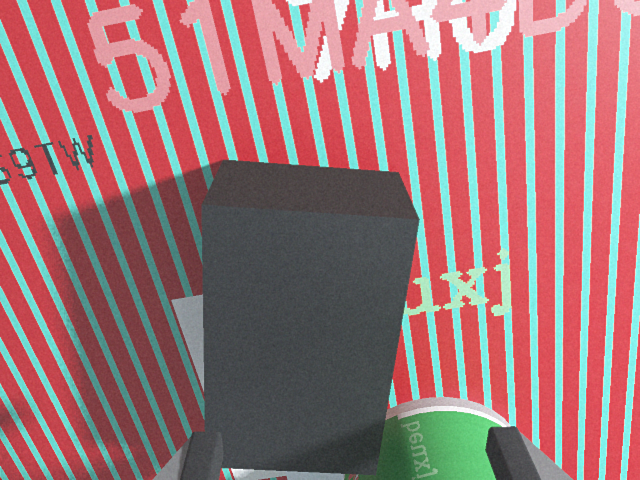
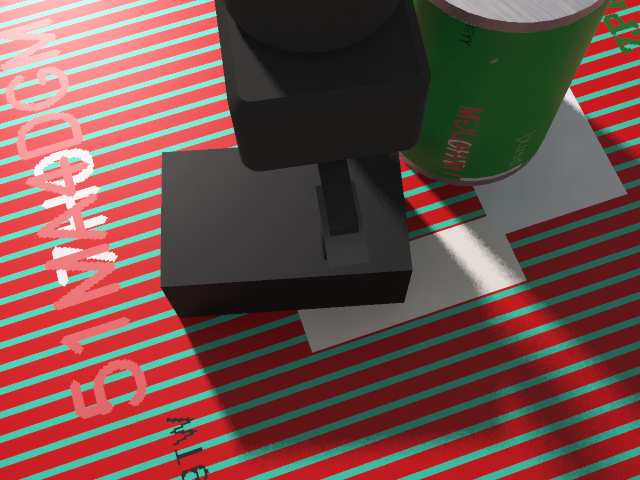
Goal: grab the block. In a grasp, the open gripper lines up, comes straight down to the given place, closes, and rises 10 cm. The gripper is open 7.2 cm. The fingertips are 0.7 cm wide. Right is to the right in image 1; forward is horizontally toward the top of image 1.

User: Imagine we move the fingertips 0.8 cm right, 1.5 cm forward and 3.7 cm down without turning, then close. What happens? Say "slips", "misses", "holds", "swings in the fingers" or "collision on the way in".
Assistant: collision on the way in
